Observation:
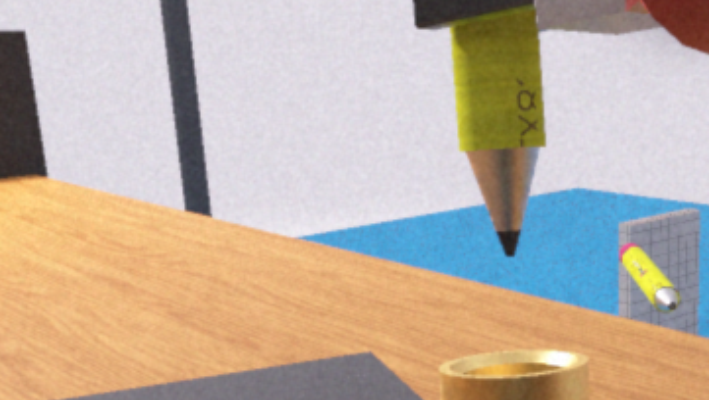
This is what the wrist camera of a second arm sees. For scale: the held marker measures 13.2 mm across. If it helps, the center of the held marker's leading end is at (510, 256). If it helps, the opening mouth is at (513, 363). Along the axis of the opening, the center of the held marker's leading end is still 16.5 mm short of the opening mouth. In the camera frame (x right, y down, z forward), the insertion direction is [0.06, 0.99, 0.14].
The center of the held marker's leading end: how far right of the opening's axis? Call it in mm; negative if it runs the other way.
1
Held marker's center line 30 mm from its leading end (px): (496, 56)
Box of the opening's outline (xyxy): [459, 353, 567, 373]
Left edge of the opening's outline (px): (459, 366)
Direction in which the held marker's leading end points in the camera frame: [0.07, 0.99, 0.14]
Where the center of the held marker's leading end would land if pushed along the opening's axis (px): (517, 362)
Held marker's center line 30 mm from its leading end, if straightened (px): (496, 56)
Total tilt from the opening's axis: 0 deg
